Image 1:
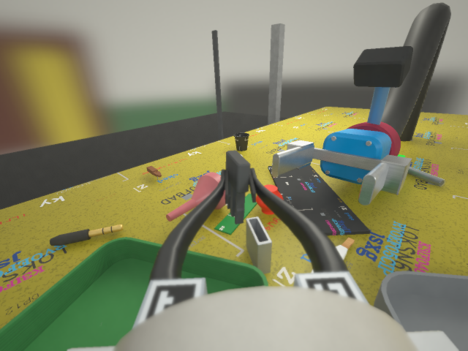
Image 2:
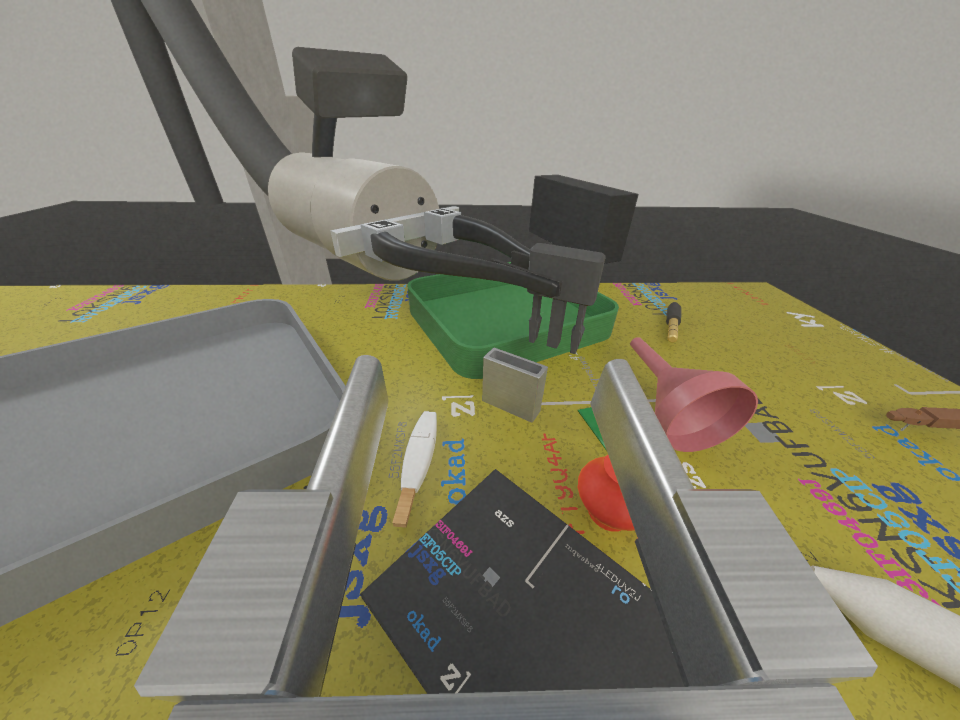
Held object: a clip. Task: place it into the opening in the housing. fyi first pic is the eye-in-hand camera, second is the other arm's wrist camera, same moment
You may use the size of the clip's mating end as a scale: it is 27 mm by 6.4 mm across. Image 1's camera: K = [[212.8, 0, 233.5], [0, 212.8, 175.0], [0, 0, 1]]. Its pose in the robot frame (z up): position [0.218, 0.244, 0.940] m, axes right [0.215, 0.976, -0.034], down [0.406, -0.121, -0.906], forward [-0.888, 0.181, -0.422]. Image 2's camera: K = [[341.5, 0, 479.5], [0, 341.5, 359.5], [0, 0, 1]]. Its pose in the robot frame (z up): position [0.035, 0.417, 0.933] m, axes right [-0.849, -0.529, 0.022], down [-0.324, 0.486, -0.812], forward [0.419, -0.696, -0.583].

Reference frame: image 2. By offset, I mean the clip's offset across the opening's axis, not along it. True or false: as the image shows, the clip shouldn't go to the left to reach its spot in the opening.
False
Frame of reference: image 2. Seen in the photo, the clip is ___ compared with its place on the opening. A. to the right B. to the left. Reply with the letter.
A
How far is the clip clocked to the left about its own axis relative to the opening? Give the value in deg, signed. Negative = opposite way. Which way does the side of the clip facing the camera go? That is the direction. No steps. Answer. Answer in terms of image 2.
-5
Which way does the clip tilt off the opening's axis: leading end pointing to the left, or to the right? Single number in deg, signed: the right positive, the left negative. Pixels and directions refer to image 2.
1
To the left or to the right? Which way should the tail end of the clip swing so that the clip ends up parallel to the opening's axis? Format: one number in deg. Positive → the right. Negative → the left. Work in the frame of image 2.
1
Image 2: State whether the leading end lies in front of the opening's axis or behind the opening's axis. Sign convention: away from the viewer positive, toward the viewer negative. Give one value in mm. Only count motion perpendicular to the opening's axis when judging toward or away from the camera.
9.7
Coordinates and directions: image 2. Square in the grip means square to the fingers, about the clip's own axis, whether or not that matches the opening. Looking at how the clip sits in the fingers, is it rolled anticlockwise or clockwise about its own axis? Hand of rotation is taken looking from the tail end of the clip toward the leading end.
anticlockwise
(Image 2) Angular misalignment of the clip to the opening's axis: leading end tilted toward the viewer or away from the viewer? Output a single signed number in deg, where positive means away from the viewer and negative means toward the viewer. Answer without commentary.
4
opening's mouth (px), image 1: [258, 229]
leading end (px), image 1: [234, 214]
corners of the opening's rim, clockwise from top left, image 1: [248, 219], [256, 218], [268, 240], [259, 242]
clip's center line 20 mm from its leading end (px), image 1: [235, 193]
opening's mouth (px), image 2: [515, 361]
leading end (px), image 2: [553, 344]
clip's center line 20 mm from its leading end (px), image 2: [558, 310]
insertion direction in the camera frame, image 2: [-0.02, 0.81, 0.58]
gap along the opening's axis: 7.0 mm
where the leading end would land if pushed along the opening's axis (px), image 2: [551, 355]
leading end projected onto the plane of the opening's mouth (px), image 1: [235, 221]
